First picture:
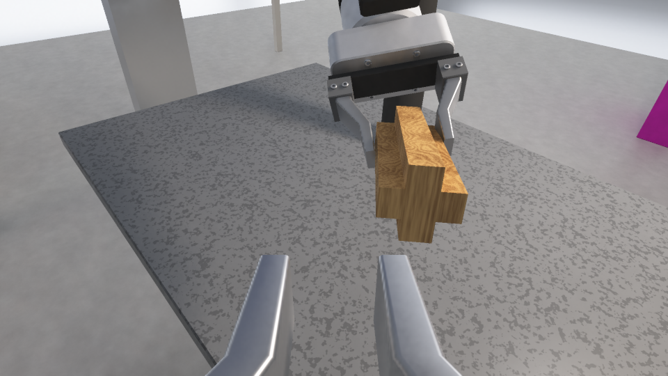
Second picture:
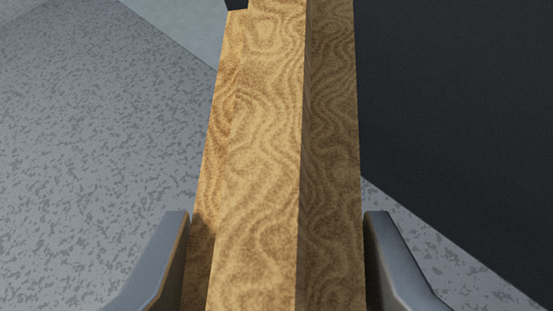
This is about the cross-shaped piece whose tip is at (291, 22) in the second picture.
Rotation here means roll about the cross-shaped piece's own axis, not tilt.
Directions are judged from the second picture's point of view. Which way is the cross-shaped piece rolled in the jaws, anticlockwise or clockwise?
anticlockwise

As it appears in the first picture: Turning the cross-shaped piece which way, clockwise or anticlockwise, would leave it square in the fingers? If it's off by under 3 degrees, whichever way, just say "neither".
anticlockwise

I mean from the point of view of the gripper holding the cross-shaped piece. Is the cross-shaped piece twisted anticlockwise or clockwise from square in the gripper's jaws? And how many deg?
anticlockwise, 12.3 degrees
